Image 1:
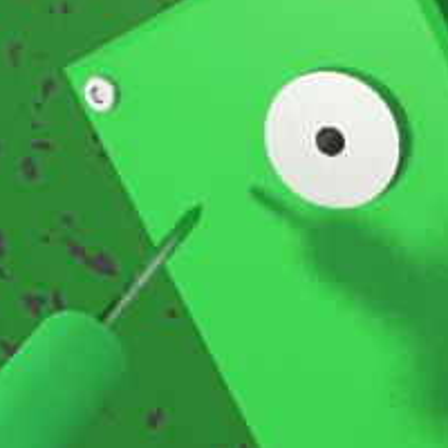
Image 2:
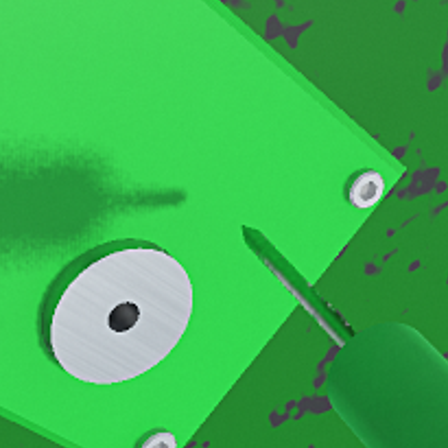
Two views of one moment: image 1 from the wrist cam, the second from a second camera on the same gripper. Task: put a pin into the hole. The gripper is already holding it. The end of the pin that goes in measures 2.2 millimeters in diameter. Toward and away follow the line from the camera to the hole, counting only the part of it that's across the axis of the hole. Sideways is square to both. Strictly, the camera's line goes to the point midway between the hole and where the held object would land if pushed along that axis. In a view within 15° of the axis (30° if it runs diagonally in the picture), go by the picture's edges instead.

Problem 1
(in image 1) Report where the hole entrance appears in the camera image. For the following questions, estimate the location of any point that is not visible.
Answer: (330, 141)
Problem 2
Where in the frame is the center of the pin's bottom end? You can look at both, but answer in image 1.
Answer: (201, 205)
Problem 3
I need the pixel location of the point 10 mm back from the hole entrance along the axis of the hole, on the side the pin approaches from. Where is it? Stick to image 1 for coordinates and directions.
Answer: (293, 168)
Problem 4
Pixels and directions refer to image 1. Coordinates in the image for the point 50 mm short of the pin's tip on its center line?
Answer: (17, 430)
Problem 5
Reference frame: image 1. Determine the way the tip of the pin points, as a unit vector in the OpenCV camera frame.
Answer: [0.51, -0.53, 0.68]
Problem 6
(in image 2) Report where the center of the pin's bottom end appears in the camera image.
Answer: (242, 226)
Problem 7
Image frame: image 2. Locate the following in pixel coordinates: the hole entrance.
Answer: (123, 317)
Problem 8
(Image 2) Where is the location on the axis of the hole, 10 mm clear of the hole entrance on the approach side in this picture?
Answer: (165, 360)
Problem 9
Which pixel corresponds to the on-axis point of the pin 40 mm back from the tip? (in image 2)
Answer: (402, 398)
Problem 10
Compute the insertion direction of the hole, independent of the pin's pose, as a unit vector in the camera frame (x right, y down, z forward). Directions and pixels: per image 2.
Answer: [-0.62, -0.47, 0.62]
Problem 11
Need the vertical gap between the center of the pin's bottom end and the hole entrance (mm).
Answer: 6 mm
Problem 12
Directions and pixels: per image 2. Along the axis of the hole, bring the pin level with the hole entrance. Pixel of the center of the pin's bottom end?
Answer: (214, 202)
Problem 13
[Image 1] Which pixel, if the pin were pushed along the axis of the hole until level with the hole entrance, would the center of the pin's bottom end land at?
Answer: (225, 188)
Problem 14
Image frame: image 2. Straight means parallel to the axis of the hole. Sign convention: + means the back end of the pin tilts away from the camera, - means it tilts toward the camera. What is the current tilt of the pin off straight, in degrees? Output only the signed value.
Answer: -9
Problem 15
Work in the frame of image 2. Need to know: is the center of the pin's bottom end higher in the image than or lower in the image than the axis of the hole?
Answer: Higher
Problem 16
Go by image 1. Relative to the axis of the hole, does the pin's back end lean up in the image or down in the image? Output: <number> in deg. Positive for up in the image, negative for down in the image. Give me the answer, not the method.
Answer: -9
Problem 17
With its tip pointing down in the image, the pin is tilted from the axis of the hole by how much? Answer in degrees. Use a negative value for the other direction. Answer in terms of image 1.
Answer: -9
